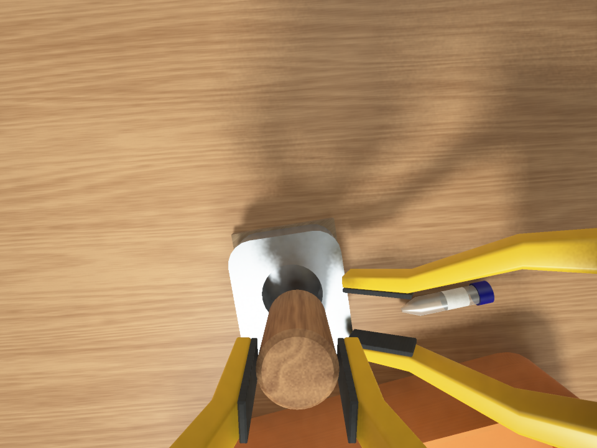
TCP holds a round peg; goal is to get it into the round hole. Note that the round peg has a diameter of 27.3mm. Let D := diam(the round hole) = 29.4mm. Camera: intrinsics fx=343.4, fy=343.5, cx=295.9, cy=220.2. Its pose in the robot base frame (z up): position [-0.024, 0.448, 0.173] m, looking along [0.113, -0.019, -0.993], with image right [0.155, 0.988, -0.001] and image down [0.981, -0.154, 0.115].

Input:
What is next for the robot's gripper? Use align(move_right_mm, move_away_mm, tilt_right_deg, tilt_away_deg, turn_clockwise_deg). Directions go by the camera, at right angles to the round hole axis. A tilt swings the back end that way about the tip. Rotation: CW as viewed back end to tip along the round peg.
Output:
align(-2.5, -9.9, 0, 3, 0)

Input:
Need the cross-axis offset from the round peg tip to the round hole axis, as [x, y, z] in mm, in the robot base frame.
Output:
[-10.2, -0.8, 0.0]

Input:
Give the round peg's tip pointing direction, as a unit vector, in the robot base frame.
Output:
[0.06, -0.01, -1.00]

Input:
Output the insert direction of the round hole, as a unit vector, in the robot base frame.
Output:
[0.00, 0.00, -1.00]
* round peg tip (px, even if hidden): (297, 317)
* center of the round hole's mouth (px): (292, 294)
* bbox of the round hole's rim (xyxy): [261, 264, 322, 323]
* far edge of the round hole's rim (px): (291, 323)
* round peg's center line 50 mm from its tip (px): (297, 368)
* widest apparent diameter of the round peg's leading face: 49 px
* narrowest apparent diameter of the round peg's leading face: 48 px
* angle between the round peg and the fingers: 11 degrees
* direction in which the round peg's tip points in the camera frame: [0.00, -0.06, 1.00]
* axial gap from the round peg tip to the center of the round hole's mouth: 3 mm
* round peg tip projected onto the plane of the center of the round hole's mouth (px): (297, 314)
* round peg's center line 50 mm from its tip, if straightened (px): (297, 376)
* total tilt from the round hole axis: 3 degrees
